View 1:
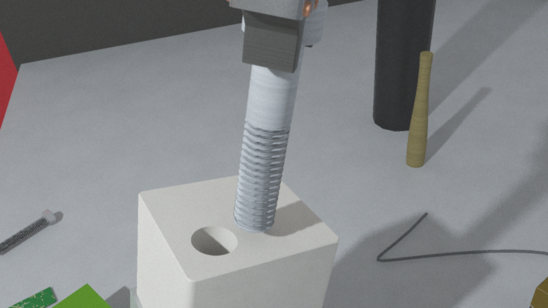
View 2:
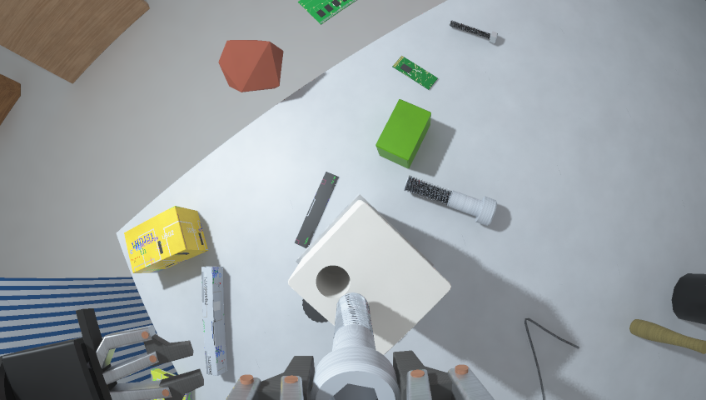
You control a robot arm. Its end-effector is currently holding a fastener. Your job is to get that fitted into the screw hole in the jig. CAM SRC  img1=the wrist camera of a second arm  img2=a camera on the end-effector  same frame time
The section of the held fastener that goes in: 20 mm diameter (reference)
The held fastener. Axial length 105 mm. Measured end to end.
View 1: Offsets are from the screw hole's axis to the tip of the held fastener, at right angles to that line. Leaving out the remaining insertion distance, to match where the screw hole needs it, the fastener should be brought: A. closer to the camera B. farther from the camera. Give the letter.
A

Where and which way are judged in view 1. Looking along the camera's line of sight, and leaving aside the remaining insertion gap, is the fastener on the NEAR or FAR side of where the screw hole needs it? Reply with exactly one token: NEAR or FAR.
FAR

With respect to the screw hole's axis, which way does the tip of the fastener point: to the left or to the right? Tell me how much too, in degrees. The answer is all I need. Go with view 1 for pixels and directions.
0°

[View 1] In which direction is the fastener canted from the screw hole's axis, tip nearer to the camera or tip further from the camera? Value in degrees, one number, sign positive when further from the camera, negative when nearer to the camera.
0
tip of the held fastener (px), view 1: (253, 220)
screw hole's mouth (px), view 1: (214, 240)
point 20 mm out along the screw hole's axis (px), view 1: (218, 204)
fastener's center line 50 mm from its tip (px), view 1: (267, 125)
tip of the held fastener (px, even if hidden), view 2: (352, 307)
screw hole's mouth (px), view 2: (333, 282)
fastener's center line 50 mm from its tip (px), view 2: (353, 340)
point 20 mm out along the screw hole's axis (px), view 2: (331, 290)
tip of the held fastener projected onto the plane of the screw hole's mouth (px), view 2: (352, 303)
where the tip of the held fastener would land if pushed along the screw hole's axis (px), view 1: (251, 234)
